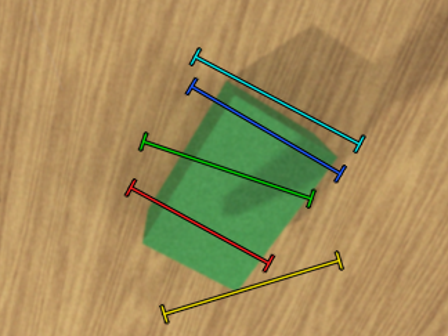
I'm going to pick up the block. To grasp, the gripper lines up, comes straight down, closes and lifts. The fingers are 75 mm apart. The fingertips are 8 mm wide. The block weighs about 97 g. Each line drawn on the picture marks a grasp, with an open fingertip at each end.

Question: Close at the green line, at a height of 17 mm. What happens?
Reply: It's held firmly, and lifts cleanly.
